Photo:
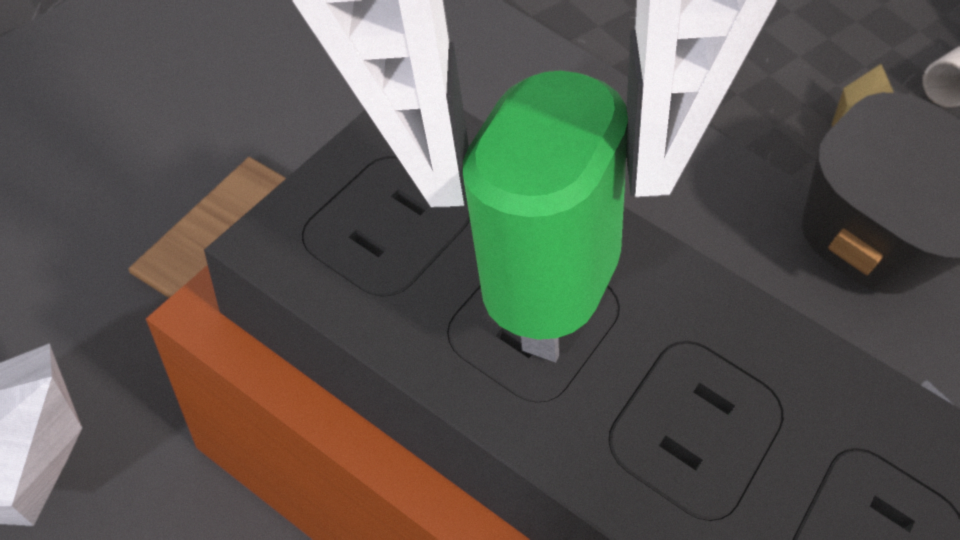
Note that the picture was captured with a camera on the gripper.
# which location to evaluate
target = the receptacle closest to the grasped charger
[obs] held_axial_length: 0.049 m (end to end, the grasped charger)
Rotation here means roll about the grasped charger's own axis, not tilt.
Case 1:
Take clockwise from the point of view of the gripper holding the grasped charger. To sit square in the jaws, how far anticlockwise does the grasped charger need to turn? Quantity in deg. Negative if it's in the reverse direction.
25
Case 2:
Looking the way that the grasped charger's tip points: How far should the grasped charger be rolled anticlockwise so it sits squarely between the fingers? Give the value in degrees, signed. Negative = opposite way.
25
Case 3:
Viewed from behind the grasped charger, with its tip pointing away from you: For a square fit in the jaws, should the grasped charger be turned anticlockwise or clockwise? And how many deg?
25° anticlockwise
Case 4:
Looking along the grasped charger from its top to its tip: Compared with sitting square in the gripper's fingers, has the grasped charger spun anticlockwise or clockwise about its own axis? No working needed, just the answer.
Clockwise
